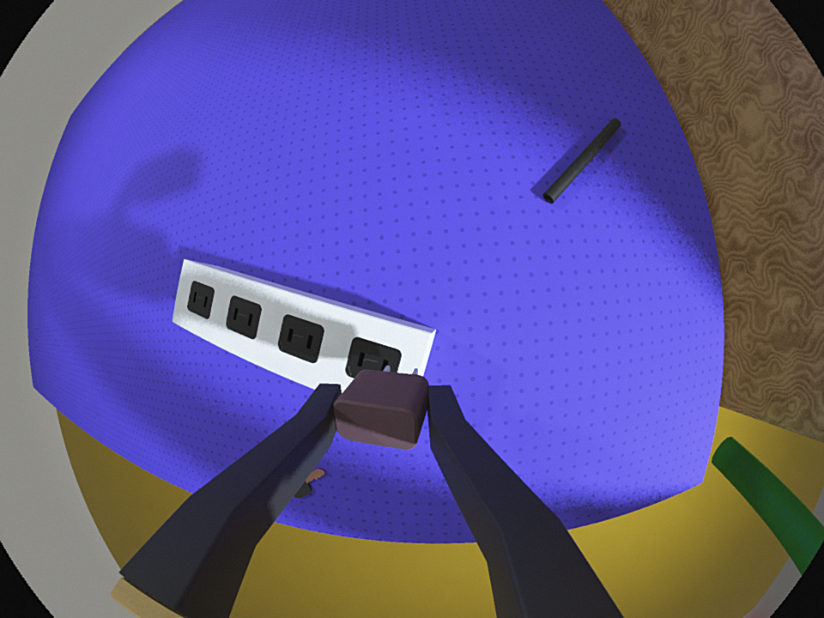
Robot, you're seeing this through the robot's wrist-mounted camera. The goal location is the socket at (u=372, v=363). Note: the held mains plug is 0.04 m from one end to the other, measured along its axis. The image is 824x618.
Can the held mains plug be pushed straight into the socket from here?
Not yet. Tilt the held mains plug's back end 5 deg right and 16 deg up in the image, pivoting on its tip. Roll it 13 deg clockwise, as seen from its back end. Shift the held mains plug 17.9 mm left and 1.4 mm up in the image. Then guide it straight in.

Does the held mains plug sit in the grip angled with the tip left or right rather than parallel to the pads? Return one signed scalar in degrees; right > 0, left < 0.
12
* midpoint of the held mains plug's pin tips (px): [402, 373]
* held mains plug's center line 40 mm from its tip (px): [373, 426]
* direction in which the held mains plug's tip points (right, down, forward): [0.21, -0.25, 0.94]
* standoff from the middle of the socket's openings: 15.2 mm
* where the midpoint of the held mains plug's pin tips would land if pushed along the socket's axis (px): [407, 367]
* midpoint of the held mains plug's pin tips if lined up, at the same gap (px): [363, 368]
